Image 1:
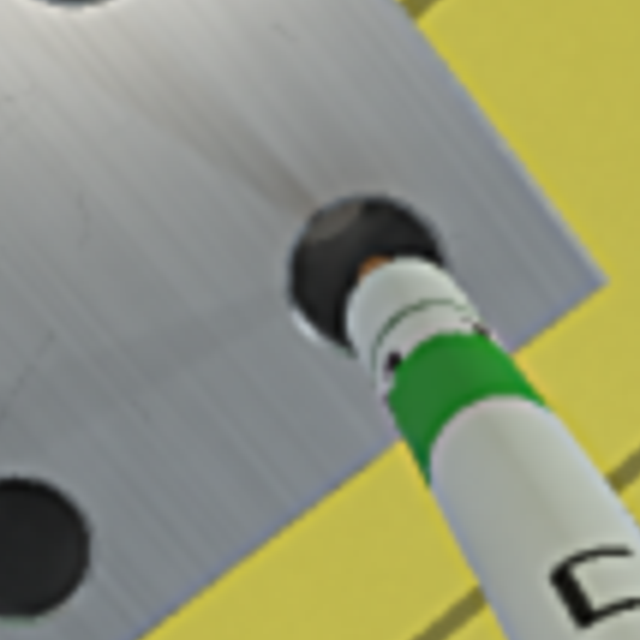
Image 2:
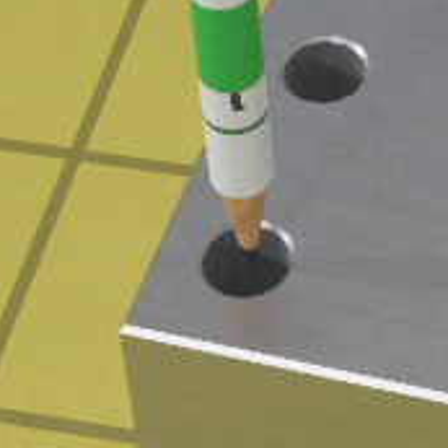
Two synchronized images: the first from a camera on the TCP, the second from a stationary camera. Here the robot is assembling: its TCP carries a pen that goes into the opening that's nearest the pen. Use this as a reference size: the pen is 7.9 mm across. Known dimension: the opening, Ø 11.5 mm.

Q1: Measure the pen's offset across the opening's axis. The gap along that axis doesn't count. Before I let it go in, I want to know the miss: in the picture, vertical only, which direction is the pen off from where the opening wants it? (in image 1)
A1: Up

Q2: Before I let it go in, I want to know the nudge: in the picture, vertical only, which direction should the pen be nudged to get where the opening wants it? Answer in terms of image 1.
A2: Down
